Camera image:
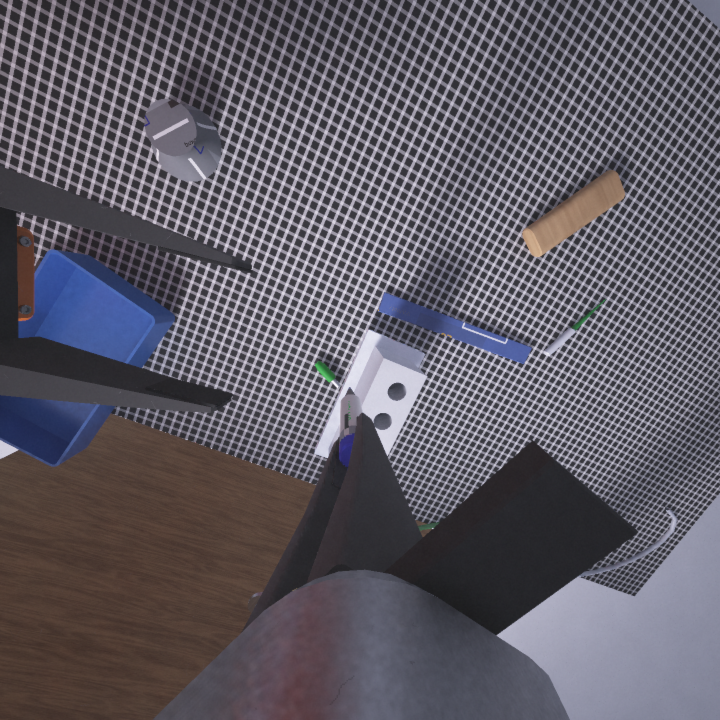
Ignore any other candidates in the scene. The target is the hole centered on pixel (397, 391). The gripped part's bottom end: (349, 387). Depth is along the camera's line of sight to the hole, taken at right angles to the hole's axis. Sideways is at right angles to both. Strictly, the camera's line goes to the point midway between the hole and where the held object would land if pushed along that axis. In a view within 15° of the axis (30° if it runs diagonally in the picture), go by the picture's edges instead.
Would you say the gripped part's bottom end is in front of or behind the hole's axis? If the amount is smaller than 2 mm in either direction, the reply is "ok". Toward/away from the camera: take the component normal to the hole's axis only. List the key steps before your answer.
Leading end at (349, 387), hole at (397, 391)
Gap along the axis ≈ 1.1 mm
Pushed straight in, it lands at (349, 387)
Its miss has a component of 20.8 px toward the viewer
Scale that way ≈ 1.11 px/mm
Offset = 20.8 / 1.11 = 18.7 mm
=> In front
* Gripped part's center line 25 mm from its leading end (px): (350, 399)
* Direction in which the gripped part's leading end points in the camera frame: [-0.06, -0.26, 0.96]
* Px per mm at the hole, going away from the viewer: 1.1
